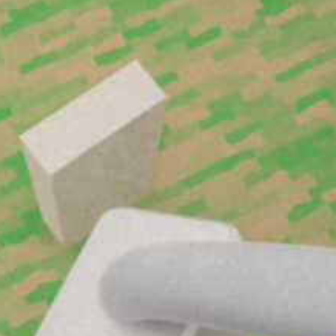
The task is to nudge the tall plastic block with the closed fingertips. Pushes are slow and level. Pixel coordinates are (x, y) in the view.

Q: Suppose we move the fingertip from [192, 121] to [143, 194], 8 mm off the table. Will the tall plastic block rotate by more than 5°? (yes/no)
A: yes
